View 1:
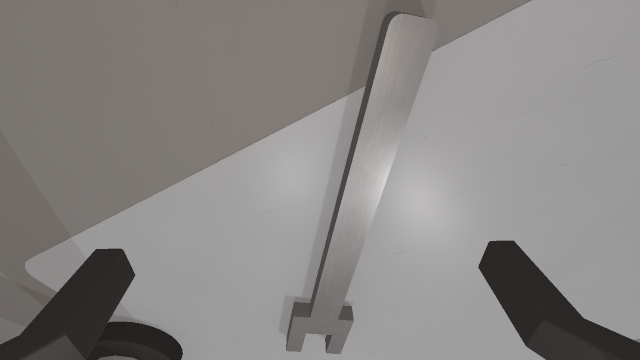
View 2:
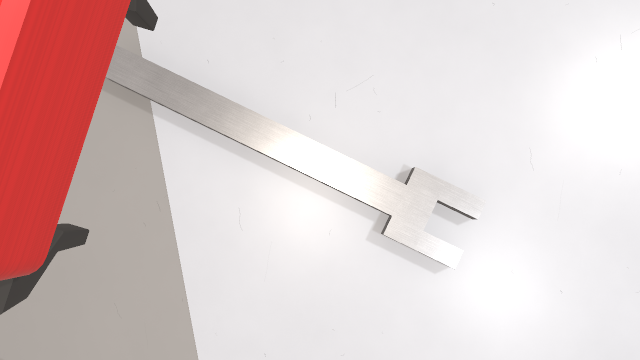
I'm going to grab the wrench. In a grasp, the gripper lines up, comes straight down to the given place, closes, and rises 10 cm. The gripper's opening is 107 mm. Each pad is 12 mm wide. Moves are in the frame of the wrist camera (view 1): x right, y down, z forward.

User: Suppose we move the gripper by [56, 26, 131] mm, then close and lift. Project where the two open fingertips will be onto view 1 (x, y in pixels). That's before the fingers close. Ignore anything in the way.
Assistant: [319, 249] and [464, 246]

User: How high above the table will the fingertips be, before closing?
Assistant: 6 mm

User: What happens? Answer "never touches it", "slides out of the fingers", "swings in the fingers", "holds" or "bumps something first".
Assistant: holds

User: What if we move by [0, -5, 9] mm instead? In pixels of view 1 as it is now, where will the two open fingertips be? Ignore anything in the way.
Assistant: [146, 239] and [469, 233]

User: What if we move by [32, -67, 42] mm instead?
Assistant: [264, 83] and [505, 82]

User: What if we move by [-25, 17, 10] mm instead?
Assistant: [71, 305] and [392, 296]

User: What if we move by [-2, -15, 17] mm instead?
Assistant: [154, 207] and [454, 203]

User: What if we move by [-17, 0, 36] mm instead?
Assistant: [142, 239] and [398, 234]

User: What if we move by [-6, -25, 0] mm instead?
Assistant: [111, 180] and [465, 175]

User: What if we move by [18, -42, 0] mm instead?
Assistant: [189, 122] and [540, 120]
